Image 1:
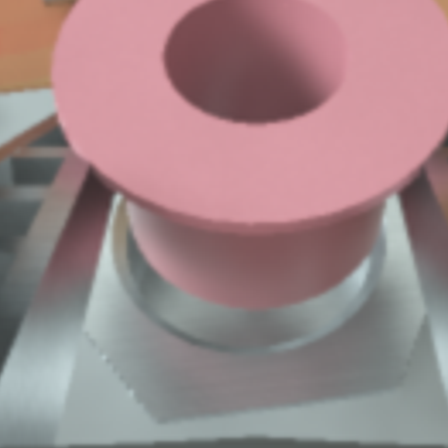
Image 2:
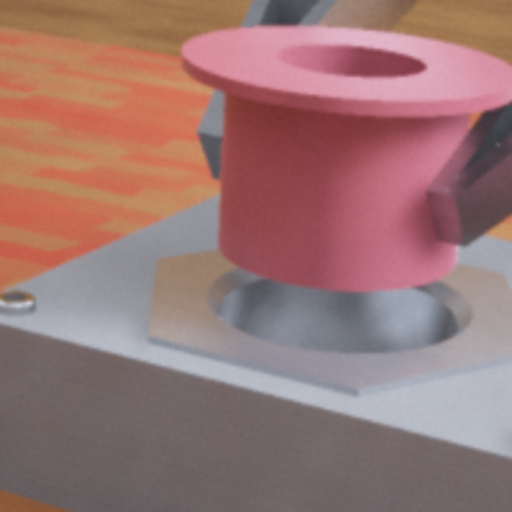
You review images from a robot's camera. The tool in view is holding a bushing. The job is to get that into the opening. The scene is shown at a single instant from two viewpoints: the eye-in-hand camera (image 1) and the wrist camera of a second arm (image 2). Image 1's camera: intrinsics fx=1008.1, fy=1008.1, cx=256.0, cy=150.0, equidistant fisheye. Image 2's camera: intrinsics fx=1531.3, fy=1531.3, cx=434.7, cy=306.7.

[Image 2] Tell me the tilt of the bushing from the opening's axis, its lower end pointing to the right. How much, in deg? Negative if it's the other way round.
0
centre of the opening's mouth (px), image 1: (248, 230)
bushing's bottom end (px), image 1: (256, 197)
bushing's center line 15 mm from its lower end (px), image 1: (256, 126)
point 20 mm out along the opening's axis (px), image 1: (247, 141)
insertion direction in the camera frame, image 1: [0.00, 0.63, 0.78]
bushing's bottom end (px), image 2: (337, 249)
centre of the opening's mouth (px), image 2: (340, 301)
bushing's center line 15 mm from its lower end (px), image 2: (345, 150)
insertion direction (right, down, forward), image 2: [-0.09, 0.93, 0.35]
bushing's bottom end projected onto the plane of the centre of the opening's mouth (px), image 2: (334, 300)
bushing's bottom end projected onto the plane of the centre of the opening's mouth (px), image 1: (256, 230)
